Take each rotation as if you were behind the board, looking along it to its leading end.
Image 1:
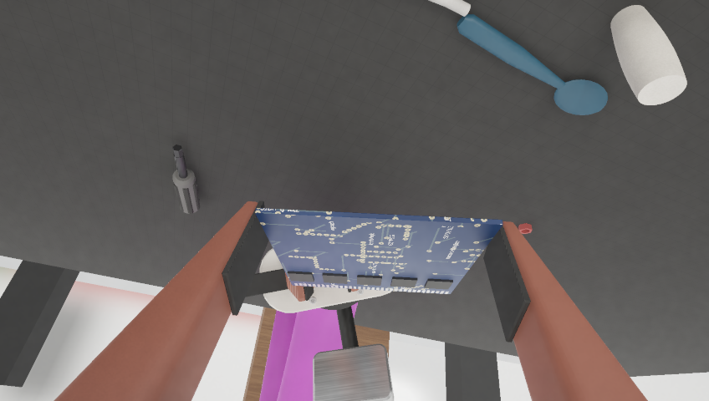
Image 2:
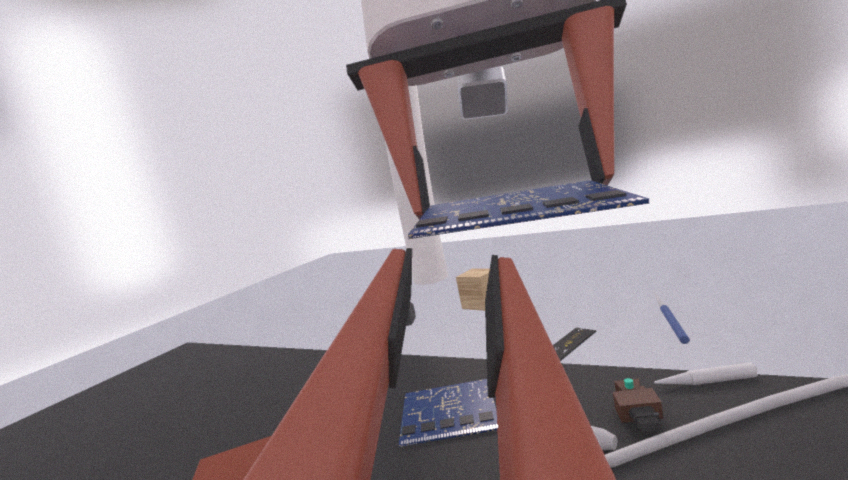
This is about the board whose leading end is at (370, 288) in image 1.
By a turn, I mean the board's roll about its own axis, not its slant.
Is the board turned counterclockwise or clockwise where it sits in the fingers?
counterclockwise
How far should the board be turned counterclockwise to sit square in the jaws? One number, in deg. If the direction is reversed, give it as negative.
-2.1
